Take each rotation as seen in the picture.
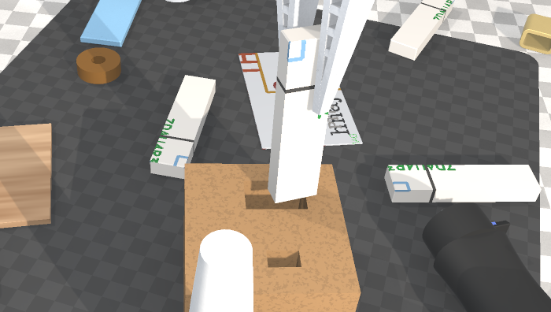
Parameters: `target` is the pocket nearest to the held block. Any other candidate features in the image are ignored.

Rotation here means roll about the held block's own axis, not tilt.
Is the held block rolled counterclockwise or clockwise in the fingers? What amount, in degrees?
23.9 degrees clockwise
